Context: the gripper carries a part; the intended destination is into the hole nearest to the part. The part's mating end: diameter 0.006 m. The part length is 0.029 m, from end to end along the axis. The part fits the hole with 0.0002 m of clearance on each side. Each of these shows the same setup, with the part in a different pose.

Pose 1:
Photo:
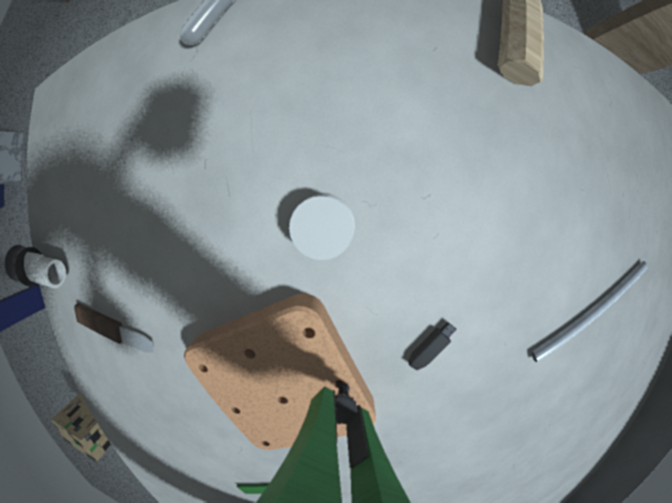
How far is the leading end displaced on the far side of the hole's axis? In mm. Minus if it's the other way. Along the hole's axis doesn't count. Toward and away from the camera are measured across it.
1
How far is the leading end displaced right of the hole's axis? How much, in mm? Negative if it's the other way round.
3
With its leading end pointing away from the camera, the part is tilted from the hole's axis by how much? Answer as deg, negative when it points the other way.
18
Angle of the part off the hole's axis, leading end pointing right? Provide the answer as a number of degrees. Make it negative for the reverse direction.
3
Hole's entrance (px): x=339, y=384
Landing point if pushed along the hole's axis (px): x=344, y=385
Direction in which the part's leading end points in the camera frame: [0.10, 0.08, 0.99]

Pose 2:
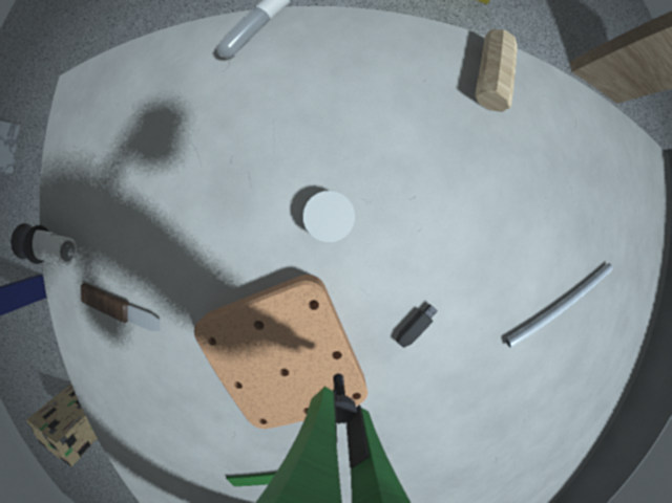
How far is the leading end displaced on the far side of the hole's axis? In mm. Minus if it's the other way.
0
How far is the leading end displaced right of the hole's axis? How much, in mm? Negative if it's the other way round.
0
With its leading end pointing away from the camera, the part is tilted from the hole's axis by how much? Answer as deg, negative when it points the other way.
0
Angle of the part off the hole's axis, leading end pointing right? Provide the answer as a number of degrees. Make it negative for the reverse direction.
0
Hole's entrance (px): x=336, y=355
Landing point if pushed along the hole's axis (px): x=336, y=355
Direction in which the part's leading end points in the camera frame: [0.00, -0.16, 0.99]

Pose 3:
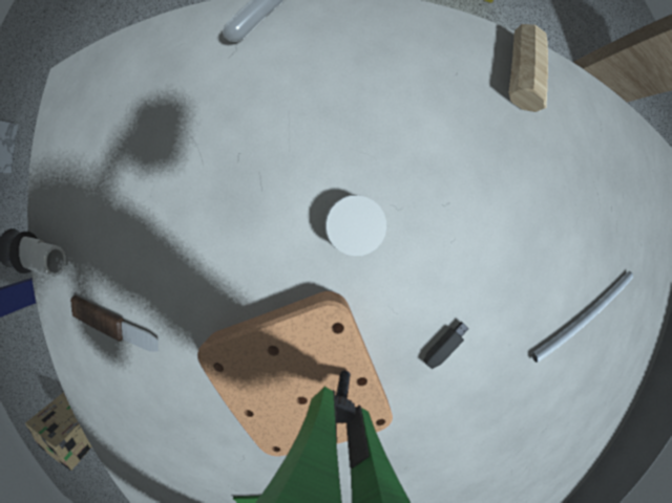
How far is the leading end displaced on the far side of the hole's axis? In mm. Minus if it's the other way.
-8
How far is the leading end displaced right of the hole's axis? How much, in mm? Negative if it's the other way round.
-8
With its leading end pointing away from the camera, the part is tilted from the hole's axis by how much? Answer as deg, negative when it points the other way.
-5
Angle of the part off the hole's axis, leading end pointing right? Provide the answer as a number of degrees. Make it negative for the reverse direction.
10
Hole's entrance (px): x=361, y=381
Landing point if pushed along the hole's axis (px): x=345, y=372
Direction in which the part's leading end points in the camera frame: [0.15, -0.27, 0.95]

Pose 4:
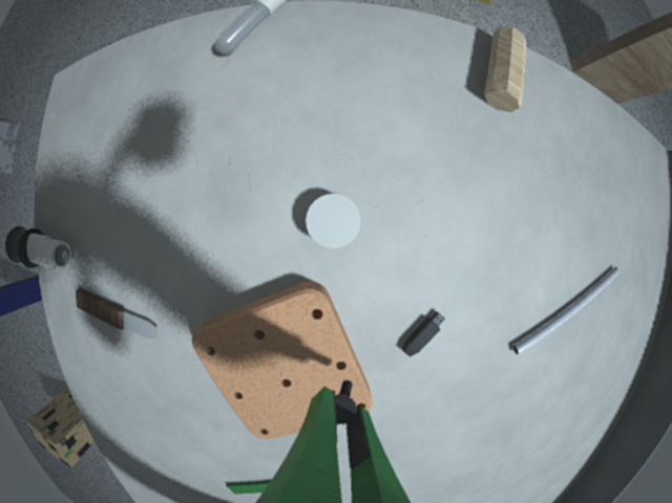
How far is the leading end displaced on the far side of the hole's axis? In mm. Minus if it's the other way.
2
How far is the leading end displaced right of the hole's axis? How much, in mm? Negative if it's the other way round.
2
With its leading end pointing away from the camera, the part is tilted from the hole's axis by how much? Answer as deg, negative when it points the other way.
10
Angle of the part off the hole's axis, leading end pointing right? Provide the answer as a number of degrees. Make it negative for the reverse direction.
9
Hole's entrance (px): x=341, y=365
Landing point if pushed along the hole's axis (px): x=345, y=368
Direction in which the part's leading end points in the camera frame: [0.17, 0.00, 0.98]

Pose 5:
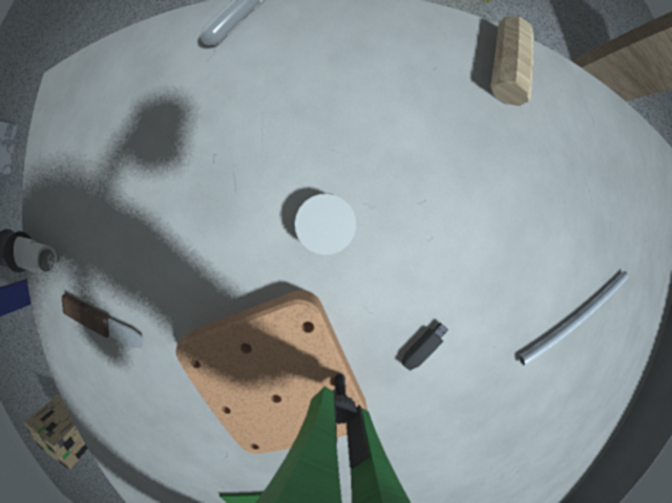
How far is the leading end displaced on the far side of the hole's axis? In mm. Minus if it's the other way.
-3
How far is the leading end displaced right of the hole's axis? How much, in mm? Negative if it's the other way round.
3
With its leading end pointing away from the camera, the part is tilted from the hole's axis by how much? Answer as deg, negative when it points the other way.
0
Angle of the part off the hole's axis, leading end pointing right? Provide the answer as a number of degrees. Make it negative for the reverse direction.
2
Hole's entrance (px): x=334, y=381
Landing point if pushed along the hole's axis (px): x=339, y=376
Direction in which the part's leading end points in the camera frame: [0.03, -0.15, 0.99]

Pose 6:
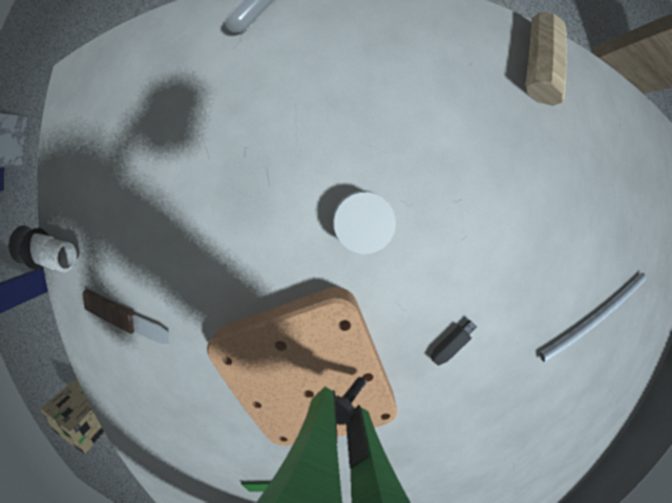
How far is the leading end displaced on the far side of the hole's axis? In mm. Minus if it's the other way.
-3
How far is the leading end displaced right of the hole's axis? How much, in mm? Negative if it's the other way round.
-4
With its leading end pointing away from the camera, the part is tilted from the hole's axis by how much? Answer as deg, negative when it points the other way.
7
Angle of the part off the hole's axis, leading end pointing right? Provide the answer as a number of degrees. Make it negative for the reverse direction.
25
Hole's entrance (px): x=367, y=377
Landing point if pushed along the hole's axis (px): x=360, y=373
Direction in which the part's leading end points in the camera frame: [0.48, -0.15, 0.86]

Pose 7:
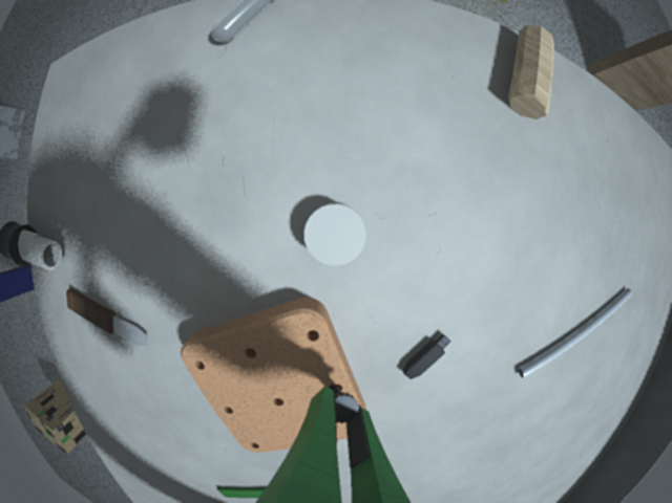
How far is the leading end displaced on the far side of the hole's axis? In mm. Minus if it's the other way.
-2
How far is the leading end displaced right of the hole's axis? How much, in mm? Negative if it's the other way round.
-2
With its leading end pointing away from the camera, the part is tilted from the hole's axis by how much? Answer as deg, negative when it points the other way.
19
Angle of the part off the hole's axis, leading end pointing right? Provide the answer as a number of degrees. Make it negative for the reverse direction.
-9
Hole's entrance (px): x=336, y=388
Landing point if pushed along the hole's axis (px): x=333, y=385
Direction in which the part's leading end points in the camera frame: [-0.14, 0.14, 0.98]

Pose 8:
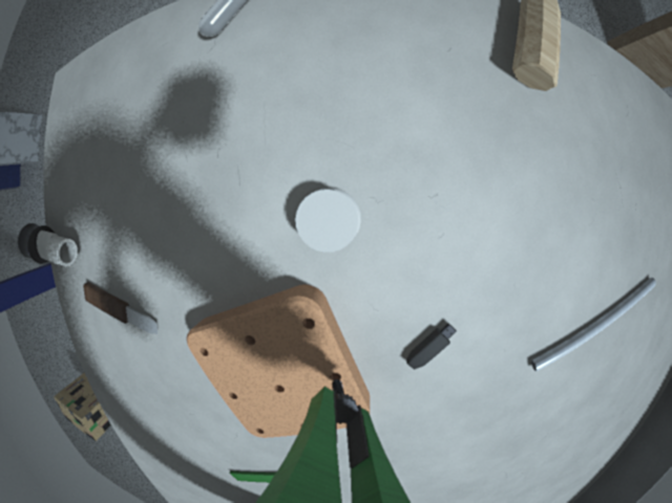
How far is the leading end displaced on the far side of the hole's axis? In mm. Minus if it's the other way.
1
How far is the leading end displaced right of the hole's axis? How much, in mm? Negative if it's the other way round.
1
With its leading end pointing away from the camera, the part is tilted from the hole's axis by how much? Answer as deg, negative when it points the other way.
16
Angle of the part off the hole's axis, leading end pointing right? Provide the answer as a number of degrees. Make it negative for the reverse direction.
-8
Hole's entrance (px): x=335, y=376
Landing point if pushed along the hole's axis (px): x=337, y=379
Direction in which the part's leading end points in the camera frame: [-0.05, 0.01, 1.00]
